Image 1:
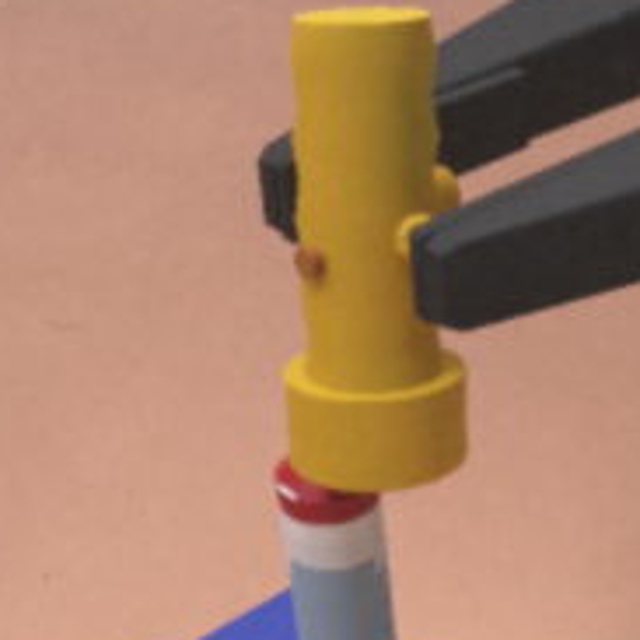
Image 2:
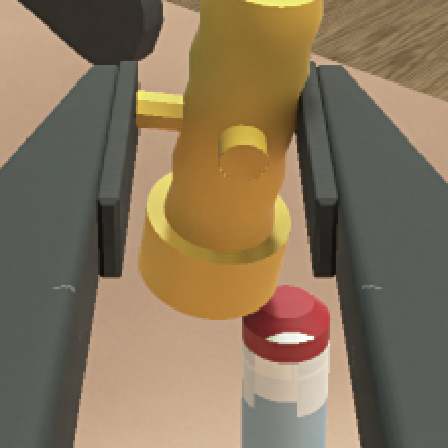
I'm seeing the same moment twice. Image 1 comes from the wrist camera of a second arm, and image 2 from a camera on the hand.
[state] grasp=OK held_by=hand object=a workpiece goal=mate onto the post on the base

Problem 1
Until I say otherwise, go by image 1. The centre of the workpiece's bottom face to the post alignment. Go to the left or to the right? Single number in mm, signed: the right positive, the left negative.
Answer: -5.1
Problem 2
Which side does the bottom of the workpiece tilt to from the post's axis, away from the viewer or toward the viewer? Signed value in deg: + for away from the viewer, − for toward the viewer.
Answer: -12
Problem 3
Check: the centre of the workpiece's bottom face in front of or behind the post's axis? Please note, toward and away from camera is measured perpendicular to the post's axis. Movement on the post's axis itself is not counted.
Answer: in front
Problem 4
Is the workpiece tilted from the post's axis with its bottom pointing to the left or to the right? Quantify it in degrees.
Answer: left, 3 deg
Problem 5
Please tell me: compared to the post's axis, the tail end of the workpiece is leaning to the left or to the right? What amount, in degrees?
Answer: right, 3 deg
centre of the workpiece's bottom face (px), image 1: [378, 456]
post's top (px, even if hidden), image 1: [324, 454]
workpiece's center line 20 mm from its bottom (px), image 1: [369, 245]
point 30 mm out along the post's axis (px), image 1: [292, 175]
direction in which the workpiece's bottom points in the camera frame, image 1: [0.01, 0.97, 0.22]
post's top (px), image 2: [286, 301]
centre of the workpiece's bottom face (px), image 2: [207, 268]
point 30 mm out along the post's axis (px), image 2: [292, 71]
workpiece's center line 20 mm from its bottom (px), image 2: [235, 133]
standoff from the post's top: 4.6 mm
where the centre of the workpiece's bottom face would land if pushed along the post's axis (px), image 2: [208, 301]
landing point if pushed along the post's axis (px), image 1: [382, 496]
